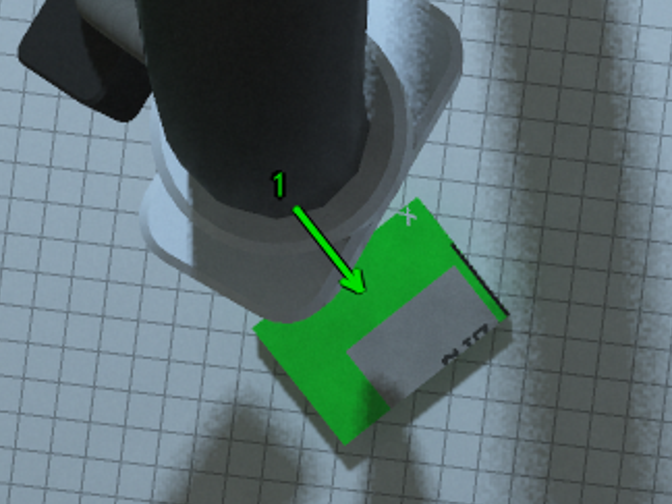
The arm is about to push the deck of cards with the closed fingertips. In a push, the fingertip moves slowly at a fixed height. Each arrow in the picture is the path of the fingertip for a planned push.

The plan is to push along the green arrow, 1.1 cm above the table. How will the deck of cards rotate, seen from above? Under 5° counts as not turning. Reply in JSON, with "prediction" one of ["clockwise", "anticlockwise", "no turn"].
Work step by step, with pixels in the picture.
The push goes from (296, 209) to (360, 289).
In the picture, it goes mostly down.
The center of mass is at (381, 320).
The push's line passes through the center of mass.
Pushing down, through the center of mass, slides it with almost no turn.
Answer: {"prediction": "no turn"}
